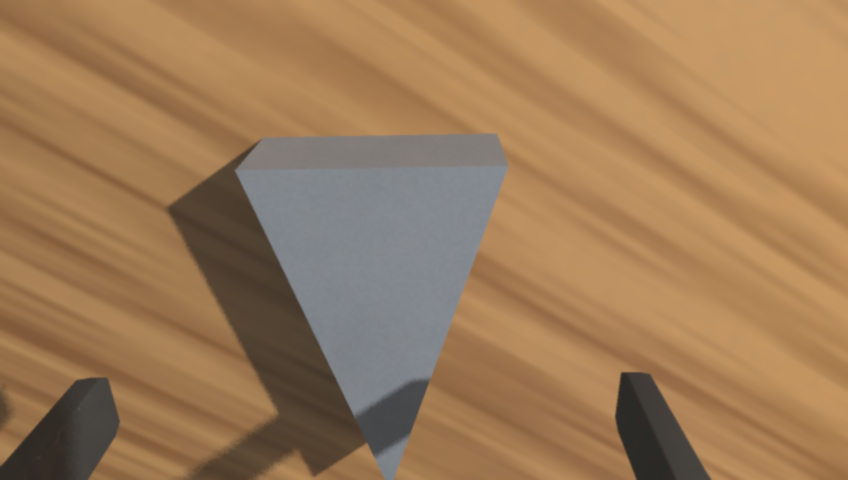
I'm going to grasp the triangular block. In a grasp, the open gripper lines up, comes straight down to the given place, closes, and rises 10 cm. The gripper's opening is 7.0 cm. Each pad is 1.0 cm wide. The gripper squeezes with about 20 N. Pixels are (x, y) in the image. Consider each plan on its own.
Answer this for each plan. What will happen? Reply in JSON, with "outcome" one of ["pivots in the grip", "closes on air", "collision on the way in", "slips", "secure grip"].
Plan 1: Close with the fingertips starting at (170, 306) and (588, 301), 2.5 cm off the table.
{"outcome": "closes on air"}
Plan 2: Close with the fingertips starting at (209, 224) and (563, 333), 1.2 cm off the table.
{"outcome": "secure grip"}
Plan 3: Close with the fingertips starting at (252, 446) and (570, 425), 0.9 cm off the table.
{"outcome": "secure grip"}
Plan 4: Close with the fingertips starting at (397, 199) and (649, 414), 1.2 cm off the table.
{"outcome": "collision on the way in"}
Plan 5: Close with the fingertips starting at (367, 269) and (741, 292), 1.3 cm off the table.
{"outcome": "collision on the way in"}
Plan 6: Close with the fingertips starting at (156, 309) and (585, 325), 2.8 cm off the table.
{"outcome": "closes on air"}
